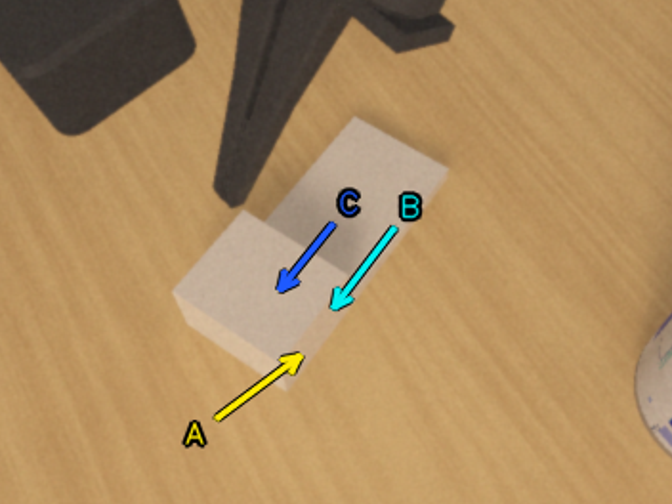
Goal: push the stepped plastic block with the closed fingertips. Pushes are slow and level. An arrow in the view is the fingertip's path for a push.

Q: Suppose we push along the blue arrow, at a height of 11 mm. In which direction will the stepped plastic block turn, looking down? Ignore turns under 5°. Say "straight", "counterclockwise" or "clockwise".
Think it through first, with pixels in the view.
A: The push goes from (332, 225) to (280, 288).
In the view, it goes mostly down.
The center of mass is at (294, 269).
The push's line passes through the center of mass.
Pushing down, through the center of mass, slides it with almost no turn.
Answer: straight
